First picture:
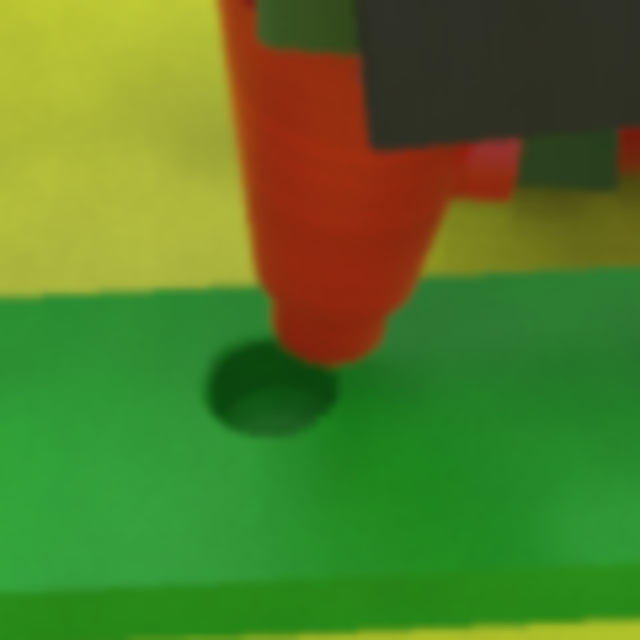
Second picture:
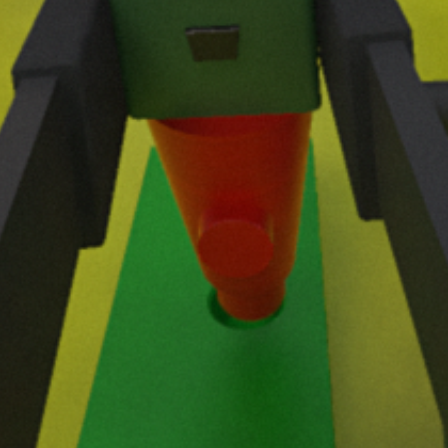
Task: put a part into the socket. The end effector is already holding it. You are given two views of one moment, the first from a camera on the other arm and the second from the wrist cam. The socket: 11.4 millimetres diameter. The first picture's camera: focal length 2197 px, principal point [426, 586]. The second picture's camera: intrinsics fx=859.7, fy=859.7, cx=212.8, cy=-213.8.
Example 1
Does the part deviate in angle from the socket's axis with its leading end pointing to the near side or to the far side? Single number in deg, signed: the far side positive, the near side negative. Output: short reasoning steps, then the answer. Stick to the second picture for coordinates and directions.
If it were straight, the part would be seen about 50° from end-on
It's seen about 41° from end-on
Its tail end leans 50 - 41 = 9° to the near side, so its leading end points to the far side
Final answer: +9
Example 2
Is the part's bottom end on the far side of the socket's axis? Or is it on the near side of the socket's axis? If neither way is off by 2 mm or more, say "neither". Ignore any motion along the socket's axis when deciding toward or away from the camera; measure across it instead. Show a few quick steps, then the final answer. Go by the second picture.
The second picture: leading end at [251, 291], socket at [246, 298]
The first picture: leading end at [327, 323], socket at [271, 382]
Let g be the gap along the axis, d the offset away from the second picture's camera, and s the offset to the right in the second picture
s ≈ 0.8 mm
In the second picture it looks 0.8 mm out along the axis: 0.76 g + 0.65 d = 0.8
In the first picture it looks 5.5 mm across the axis (right is positive): -1.0 d = 5.5
Solving: g = 5.8 mm, d = -5.5 mm
Final answer: Near side
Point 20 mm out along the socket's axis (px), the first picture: [248, 219]
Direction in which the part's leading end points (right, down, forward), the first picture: [-0.13, 0.60, 0.79]
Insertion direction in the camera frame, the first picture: [0.04, 0.58, 0.81]
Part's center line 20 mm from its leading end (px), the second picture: [239, 185]
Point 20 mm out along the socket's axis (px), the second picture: [233, 182]
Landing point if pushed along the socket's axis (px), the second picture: [255, 324]
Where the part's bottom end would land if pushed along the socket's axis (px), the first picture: [332, 366]
